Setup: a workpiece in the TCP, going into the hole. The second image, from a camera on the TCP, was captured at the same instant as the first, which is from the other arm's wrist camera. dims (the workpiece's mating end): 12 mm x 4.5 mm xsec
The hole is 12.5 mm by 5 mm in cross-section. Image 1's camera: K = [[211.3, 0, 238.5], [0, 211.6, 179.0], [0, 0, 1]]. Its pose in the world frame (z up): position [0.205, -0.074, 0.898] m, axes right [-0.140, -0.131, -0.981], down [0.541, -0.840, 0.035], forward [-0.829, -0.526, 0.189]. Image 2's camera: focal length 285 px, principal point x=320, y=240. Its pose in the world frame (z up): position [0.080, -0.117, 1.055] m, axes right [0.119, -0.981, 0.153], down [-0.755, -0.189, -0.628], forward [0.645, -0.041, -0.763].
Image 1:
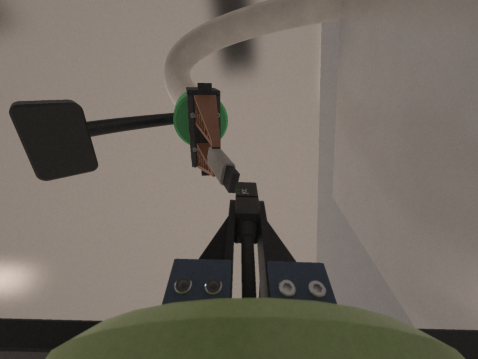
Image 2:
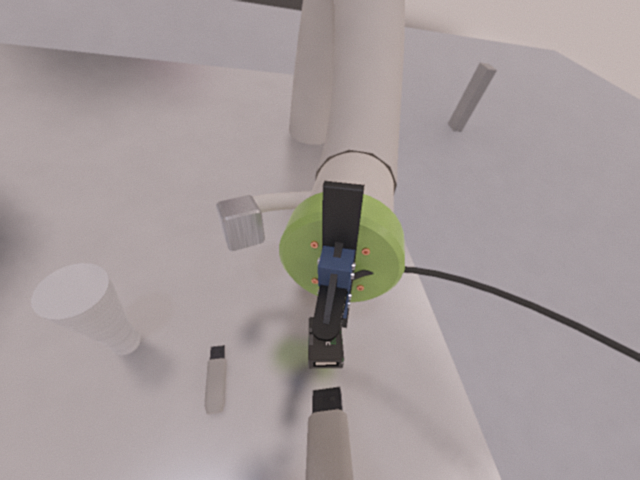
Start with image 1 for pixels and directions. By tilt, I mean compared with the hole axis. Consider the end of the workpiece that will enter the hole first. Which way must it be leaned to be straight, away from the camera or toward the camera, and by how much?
Toward the camera, 2°
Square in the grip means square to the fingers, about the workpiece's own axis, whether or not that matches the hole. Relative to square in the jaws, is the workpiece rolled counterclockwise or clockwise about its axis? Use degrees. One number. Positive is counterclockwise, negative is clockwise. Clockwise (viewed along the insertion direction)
11
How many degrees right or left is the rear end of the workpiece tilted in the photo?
21° left.
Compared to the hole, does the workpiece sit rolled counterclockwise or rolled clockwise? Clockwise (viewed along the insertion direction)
counterclockwise
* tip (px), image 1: x=234, y=183
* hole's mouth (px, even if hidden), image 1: x=245, y=197
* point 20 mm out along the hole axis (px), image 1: x=244, y=179
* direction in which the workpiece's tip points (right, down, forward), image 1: [0.35, 0.43, -0.83]
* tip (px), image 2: x=327, y=391
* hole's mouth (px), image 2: x=326, y=364
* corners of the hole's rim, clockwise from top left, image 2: x=312, y=362, x=339, y=361, x=338, y=366, x=313, y=366
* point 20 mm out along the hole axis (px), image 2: x=327, y=411
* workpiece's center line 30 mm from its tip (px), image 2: x=329, y=470
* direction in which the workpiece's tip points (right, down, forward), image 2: [0.00, -0.36, 0.93]
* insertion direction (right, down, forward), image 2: [-0.02, -0.67, 0.74]
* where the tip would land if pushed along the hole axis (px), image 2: x=325, y=358
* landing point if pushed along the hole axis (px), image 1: x=233, y=196
